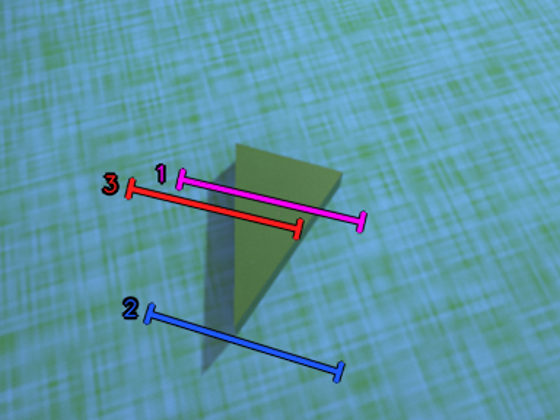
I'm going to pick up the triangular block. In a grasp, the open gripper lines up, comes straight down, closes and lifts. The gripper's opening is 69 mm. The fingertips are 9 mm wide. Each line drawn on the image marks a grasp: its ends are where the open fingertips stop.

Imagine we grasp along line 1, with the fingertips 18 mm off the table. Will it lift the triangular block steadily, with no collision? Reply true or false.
false
